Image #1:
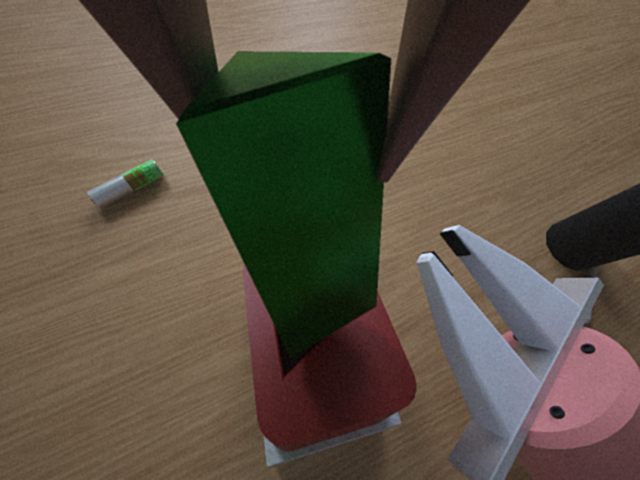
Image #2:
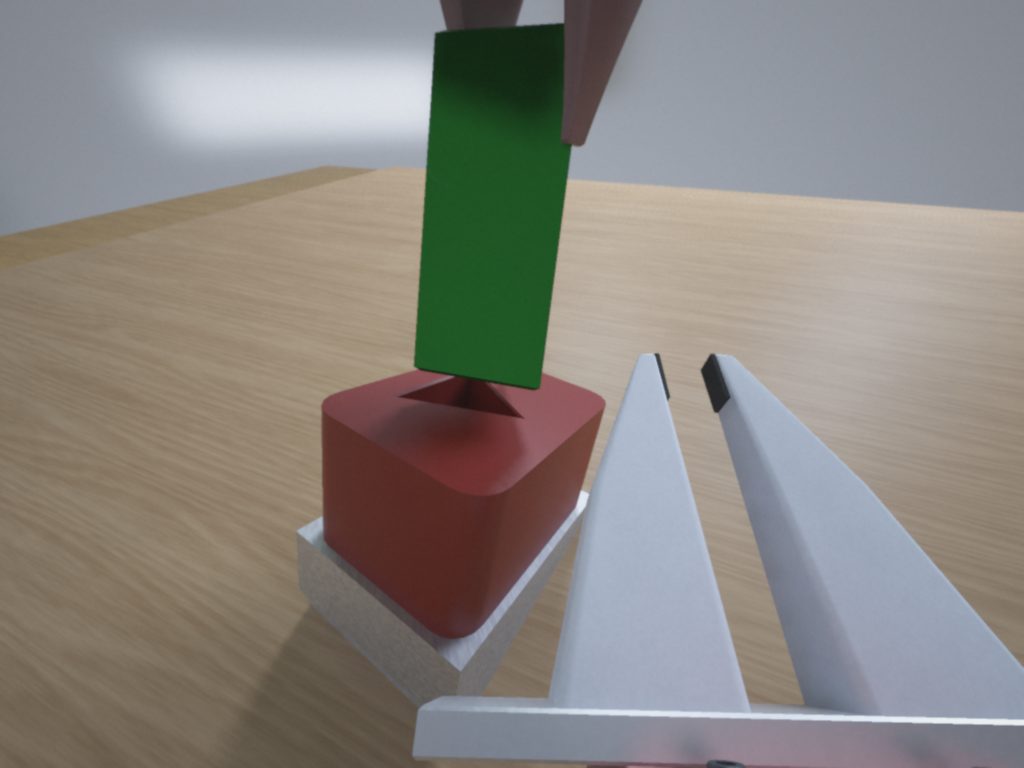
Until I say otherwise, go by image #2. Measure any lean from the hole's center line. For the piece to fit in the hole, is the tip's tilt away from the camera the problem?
No
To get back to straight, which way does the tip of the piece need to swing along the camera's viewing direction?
Away from the camera
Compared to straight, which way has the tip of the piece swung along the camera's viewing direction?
Toward the camera
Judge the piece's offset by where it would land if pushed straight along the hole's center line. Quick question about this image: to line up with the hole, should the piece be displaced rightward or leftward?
It should be displaced leftward.
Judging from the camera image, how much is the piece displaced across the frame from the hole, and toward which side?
7.0 mm toward the right
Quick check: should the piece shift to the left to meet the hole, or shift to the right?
It should shift to the left.
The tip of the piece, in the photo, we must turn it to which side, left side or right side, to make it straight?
left
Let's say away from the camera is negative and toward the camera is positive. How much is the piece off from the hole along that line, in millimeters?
+5.6 mm
